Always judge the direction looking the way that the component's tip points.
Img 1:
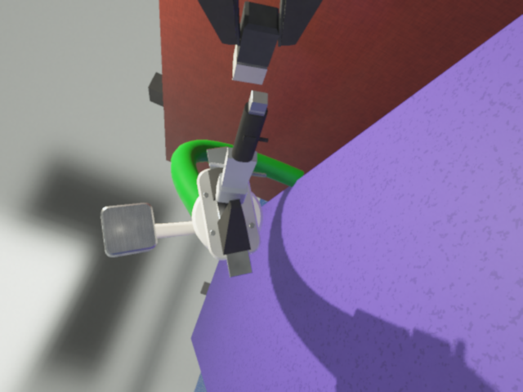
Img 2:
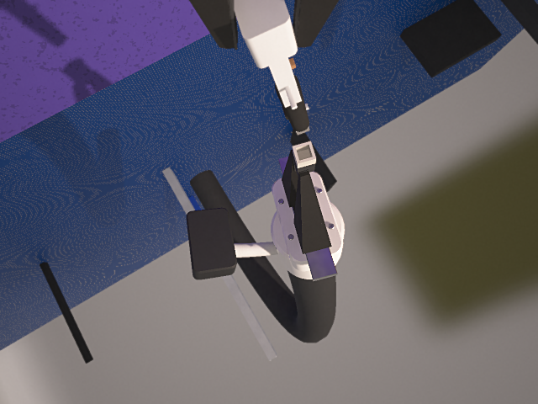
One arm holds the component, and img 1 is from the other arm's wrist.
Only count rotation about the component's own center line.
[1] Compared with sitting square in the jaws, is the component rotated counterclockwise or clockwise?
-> counterclockwise
